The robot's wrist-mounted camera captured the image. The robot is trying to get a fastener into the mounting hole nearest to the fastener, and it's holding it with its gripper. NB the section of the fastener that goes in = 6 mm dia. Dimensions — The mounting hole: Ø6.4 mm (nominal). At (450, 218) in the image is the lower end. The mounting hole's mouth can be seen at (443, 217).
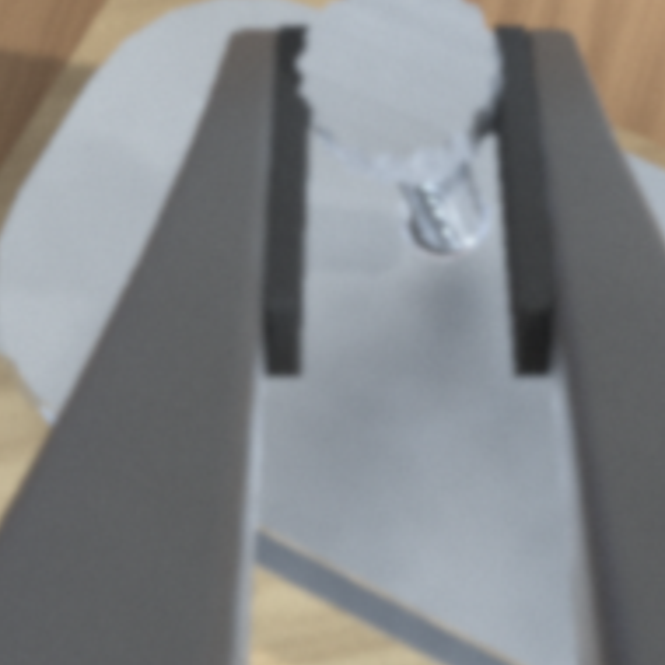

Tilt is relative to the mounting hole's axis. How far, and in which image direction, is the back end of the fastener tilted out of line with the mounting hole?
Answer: 6° to the left

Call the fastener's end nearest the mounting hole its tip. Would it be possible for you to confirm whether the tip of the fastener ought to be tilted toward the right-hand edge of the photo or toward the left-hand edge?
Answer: It ought to be tilted toward the left-hand edge.

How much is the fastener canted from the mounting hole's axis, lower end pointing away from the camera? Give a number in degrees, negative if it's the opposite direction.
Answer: +1

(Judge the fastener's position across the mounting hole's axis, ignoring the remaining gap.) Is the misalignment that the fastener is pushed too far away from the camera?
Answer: No

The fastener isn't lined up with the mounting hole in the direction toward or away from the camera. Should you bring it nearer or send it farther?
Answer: Farther

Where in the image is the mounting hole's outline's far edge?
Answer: (442, 183)

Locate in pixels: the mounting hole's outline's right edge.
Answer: (479, 217)

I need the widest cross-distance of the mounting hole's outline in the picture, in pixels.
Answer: 73 px

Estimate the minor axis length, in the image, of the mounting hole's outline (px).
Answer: 68 px

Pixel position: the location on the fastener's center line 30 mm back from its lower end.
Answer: (402, 81)

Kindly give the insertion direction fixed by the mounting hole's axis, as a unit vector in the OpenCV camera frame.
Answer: [0.04, 0.43, 0.90]

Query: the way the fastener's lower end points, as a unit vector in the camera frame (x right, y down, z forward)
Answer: [0.15, 0.41, 0.90]

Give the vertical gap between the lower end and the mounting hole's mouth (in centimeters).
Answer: 0.9 cm

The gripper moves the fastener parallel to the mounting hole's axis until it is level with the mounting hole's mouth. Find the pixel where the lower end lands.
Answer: (451, 252)

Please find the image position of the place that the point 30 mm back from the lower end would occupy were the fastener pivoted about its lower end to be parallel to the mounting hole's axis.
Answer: (449, 72)
